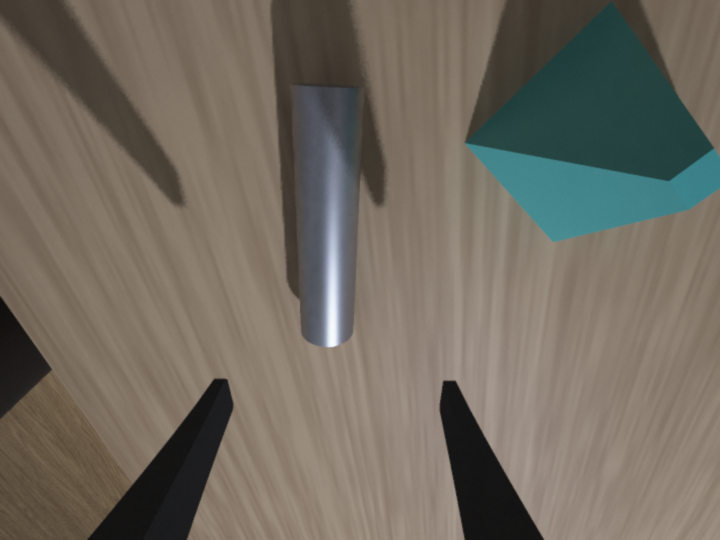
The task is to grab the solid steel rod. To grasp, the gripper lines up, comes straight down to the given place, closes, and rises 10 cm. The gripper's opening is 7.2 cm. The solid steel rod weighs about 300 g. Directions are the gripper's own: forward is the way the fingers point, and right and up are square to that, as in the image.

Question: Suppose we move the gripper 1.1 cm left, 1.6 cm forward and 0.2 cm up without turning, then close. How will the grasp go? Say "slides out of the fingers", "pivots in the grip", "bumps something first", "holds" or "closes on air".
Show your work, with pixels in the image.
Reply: Open fingertips: [215, 354] and [405, 356]
Their height above the table: 3.3 cm
Way in: clear.
Between the pads: nothing. They close 1.0 cm short of it.
Answer: closes on air

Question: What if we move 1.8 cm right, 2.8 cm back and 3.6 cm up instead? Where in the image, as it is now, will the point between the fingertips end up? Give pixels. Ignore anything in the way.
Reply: [397, 375]

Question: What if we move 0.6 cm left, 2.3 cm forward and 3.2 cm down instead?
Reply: [329, 403]

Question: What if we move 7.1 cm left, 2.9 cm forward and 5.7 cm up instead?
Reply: [126, 204]

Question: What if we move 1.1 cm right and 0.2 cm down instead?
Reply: [367, 397]

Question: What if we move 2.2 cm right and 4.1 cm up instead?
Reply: [406, 292]

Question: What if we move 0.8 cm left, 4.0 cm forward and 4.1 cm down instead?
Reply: [328, 388]

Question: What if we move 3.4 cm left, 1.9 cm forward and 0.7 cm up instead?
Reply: [249, 340]

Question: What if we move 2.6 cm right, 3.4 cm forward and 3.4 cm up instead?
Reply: [408, 258]
